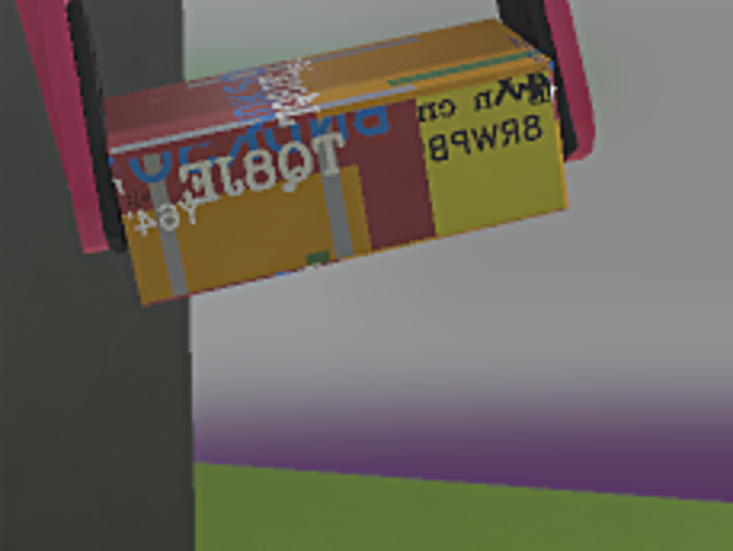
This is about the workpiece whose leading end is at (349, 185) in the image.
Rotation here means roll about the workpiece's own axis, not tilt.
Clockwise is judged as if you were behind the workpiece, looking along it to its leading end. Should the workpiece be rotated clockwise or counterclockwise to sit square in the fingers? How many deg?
counterclockwise, 2 degrees
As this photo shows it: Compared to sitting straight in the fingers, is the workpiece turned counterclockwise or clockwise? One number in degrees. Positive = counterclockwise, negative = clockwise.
+2
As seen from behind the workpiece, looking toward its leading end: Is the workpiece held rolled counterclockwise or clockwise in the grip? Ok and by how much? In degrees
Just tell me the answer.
clockwise, 2 degrees
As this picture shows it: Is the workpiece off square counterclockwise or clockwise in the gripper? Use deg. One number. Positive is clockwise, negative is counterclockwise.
-2
